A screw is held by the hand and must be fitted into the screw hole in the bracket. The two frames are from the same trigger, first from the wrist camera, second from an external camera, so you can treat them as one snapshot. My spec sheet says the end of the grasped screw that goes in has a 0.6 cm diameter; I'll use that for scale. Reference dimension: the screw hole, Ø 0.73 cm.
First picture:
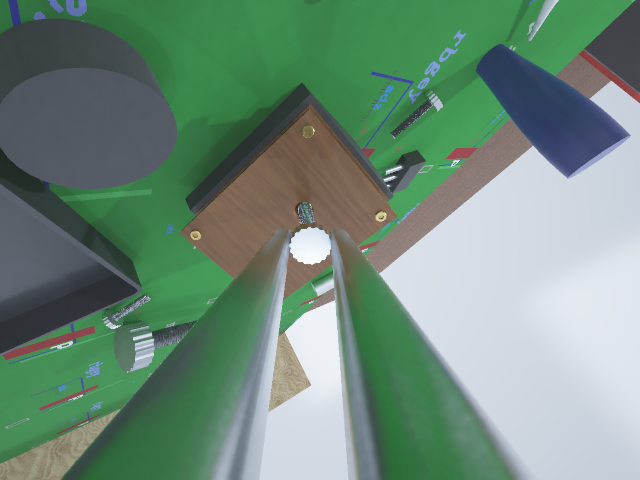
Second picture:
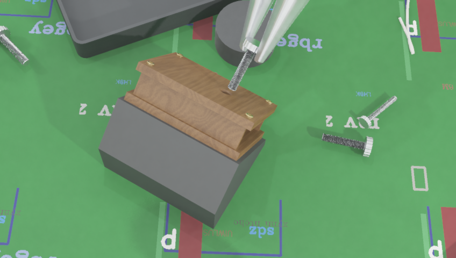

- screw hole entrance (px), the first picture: (303, 210)
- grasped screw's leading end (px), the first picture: (304, 208)
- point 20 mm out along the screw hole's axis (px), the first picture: (301, 230)
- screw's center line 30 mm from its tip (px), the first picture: (310, 241)
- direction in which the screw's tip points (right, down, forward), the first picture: [-0.09, -0.46, 0.88]
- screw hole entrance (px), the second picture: (225, 91)
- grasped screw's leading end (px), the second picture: (231, 88)
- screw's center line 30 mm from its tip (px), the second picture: (253, 47)
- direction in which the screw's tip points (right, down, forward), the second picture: [-0.44, 0.81, 0.39]
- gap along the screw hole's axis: 3.3 mm
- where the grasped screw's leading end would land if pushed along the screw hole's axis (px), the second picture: (229, 93)
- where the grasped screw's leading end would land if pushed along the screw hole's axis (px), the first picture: (305, 205)

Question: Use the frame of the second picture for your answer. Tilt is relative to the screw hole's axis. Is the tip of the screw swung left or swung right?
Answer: It's swung left.

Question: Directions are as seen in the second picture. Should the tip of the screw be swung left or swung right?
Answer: It should be swung right.

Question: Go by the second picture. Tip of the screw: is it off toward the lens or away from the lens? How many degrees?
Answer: Away from the lens, 4°

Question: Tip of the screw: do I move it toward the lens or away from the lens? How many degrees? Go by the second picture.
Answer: Toward the lens, 4°

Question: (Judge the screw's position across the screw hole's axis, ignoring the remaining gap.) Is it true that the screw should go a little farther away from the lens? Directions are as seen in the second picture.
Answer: No

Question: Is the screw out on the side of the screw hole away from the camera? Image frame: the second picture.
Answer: Yes
